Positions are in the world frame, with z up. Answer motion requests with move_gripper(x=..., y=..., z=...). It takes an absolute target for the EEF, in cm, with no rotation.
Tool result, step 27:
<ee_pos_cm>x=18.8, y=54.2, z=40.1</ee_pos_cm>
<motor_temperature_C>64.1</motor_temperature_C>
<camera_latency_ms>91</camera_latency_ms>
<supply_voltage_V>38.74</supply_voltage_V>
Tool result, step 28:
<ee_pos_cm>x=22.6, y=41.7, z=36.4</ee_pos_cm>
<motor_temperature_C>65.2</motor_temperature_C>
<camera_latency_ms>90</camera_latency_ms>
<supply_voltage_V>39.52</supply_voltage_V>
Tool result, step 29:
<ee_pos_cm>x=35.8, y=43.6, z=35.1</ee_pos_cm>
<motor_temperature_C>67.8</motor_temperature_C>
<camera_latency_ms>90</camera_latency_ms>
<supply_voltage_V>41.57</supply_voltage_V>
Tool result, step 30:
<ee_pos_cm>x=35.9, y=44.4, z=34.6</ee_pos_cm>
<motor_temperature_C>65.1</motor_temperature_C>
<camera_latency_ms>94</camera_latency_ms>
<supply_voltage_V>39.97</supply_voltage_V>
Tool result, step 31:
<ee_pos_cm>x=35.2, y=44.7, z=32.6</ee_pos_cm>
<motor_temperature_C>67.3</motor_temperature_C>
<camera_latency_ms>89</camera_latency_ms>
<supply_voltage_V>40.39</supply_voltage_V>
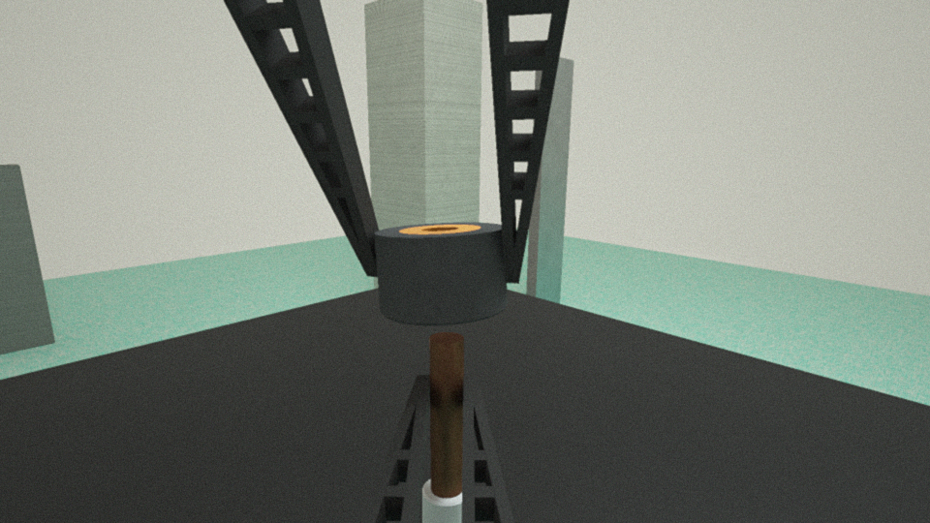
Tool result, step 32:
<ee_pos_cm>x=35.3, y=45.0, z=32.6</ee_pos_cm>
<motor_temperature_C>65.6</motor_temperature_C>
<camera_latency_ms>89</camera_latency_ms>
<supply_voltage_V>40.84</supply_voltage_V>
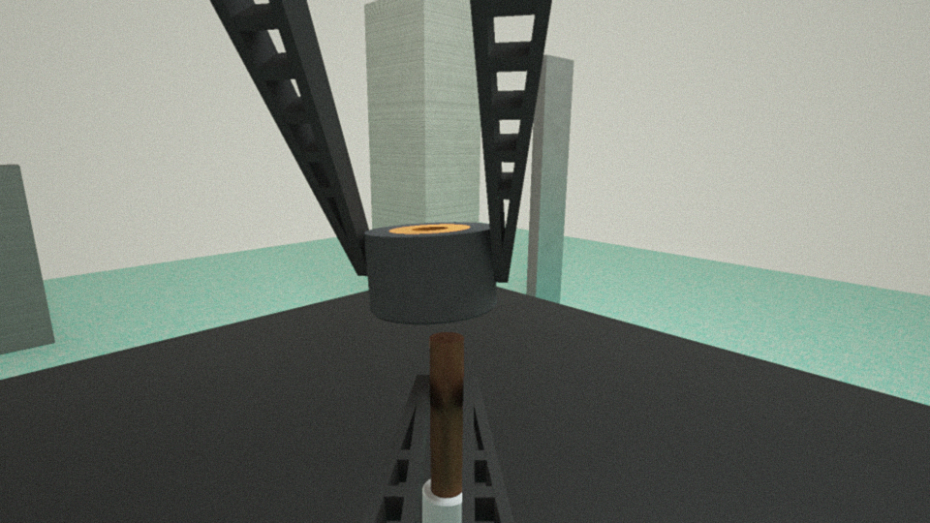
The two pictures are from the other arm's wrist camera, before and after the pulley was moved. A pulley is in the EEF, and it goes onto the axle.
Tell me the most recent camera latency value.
89 ms

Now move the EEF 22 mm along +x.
move_gripper(x=37.5, y=45.0, z=32.6)

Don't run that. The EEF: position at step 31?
x=35.2, y=44.7, z=32.6
